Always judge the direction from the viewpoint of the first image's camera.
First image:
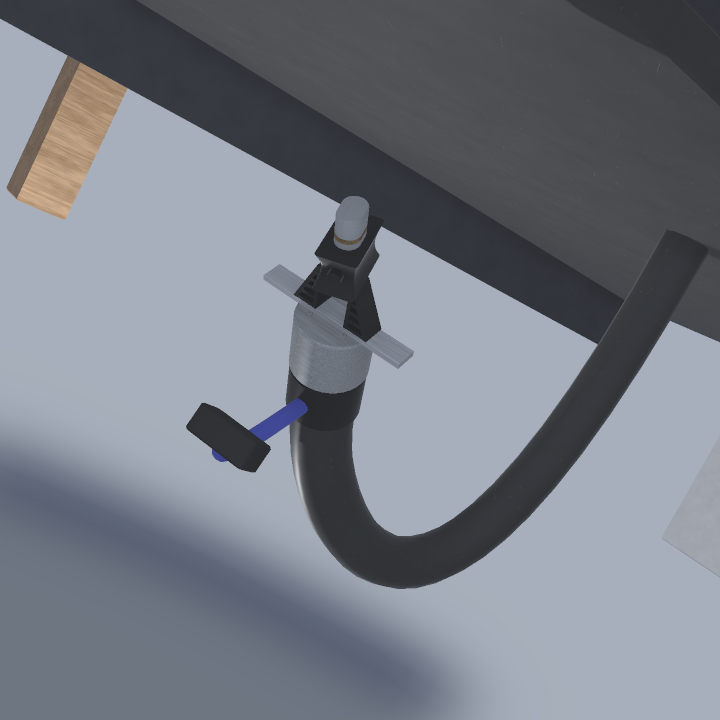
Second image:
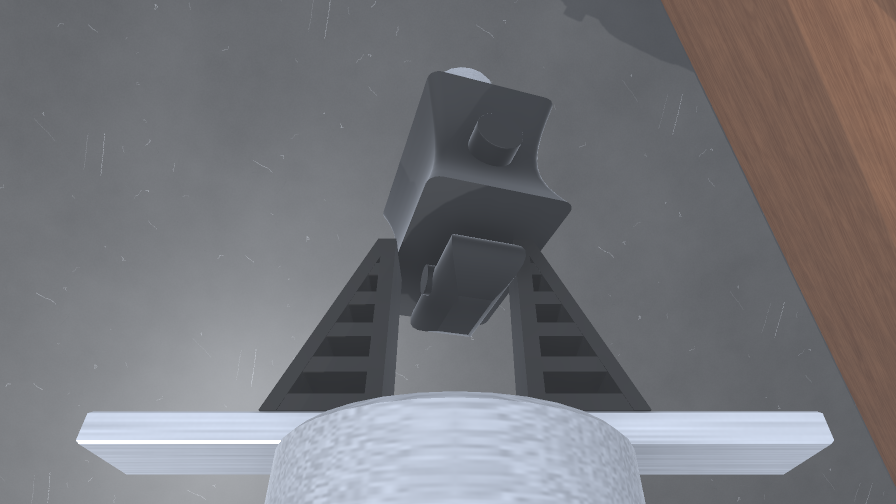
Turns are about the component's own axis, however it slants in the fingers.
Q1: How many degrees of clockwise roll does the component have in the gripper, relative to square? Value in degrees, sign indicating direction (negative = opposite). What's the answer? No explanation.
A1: -18

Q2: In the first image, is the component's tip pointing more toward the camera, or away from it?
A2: toward

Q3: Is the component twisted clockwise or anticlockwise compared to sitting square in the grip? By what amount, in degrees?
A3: 18° anticlockwise
